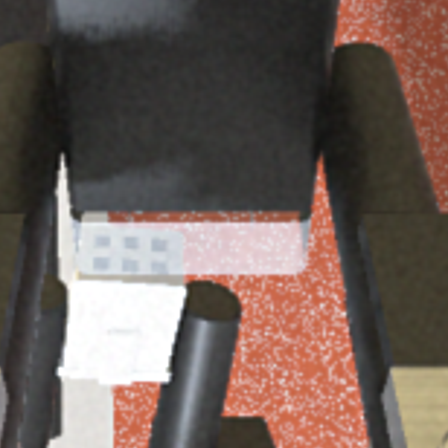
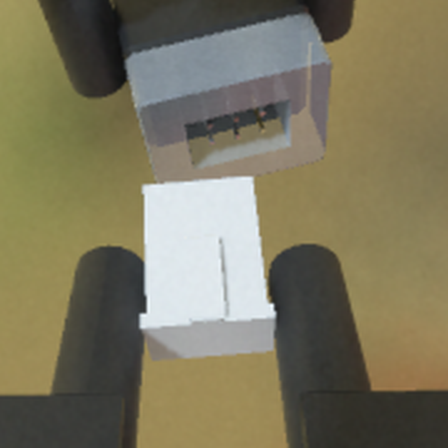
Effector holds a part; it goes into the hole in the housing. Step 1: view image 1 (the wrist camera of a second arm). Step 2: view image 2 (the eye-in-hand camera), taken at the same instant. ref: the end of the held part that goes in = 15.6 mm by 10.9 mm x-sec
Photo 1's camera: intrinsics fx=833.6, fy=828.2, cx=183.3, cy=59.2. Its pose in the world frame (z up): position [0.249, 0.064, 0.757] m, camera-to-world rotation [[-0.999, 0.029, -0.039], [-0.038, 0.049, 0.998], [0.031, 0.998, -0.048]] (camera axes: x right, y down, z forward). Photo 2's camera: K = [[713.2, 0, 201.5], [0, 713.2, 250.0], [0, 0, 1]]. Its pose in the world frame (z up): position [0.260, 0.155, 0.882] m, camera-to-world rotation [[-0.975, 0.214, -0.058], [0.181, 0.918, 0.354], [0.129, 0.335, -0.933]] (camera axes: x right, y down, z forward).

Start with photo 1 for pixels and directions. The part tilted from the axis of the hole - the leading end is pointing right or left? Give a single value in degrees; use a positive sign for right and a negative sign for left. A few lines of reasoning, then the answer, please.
Leading end at (130, 254)
20 mm back along its center line: (116, 337)
If it were straight, that would be at (135, 337)
The difference has a component of 19.4 px left
At about 6.31 px/mm, that's 19.4 / 6.31 = 3.1 mm
Its tail end leans asin(3.1 / 20) = 9° that way, so its leading end points right
So: 9
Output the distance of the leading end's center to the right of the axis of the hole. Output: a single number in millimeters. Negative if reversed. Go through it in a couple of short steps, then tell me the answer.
Leading end at (130, 254), hole at (190, 205)
Gap along the axis ≈ 10.1 mm
Pushed straight in, it lands at (128, 205)
Its miss has a component of 62.2 px left
Scale that way ≈ 7.28 px/mm
Offset = 62.2 / 7.28 = 8.5 mm
So: -8.5
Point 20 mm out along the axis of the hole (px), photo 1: (189, 297)
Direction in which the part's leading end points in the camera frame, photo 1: [0.15, -0.80, -0.58]
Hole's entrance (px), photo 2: (239, 136)
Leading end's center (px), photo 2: (200, 200)
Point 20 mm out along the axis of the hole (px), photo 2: (273, 242)
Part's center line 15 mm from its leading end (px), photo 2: (206, 289)
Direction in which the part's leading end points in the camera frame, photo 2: [-0.06, -0.86, 0.50]
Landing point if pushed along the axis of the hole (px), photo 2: (186, 149)
